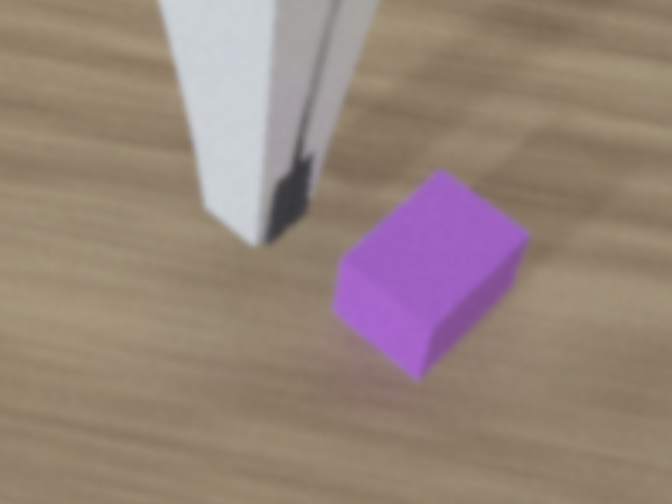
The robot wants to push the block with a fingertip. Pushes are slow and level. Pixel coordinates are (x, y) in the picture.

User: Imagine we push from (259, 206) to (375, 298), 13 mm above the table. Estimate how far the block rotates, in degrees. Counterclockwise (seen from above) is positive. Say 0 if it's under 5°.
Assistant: 41
